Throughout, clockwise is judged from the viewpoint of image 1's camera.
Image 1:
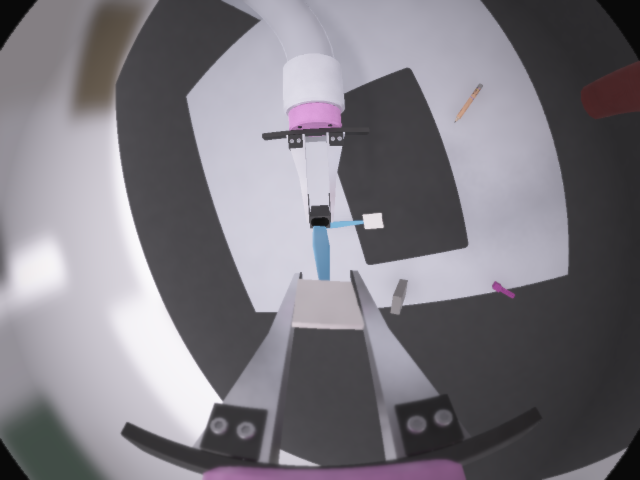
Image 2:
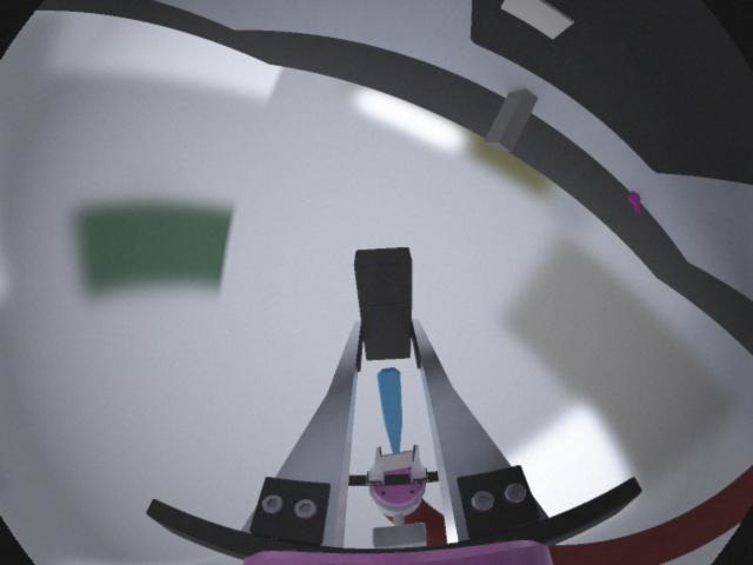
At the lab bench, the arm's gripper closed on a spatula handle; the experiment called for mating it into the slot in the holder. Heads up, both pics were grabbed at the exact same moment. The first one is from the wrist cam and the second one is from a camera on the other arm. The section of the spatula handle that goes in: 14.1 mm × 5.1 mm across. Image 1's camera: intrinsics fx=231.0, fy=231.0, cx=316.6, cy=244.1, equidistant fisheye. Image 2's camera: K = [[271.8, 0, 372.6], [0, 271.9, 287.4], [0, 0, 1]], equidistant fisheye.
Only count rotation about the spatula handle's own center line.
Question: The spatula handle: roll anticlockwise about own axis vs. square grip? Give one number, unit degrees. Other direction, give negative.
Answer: -7.2
